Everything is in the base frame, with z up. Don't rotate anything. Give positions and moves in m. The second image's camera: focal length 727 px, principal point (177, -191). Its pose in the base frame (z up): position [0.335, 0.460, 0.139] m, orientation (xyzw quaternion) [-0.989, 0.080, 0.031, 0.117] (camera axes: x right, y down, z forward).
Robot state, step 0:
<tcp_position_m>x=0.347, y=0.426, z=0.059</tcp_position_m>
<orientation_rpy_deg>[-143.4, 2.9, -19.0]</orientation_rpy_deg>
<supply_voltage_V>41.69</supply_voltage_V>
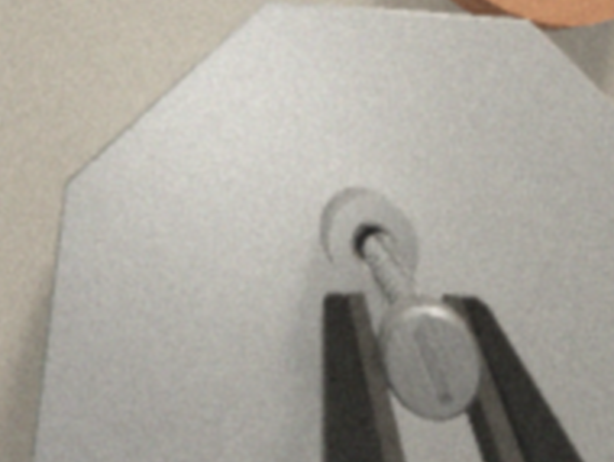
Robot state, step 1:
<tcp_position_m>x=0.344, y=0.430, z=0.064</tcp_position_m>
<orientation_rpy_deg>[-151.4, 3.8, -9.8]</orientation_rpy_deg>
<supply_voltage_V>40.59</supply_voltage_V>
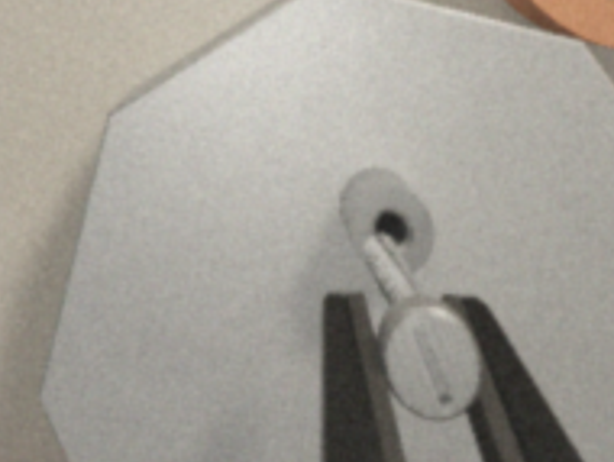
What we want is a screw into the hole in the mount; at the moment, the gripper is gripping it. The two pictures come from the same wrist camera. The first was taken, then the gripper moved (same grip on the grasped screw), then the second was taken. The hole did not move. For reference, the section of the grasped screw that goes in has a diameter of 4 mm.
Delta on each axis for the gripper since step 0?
x=-0.003, y=0.004, z=0.005

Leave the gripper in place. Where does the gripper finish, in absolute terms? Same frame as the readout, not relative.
x=0.344, y=0.430, z=0.064
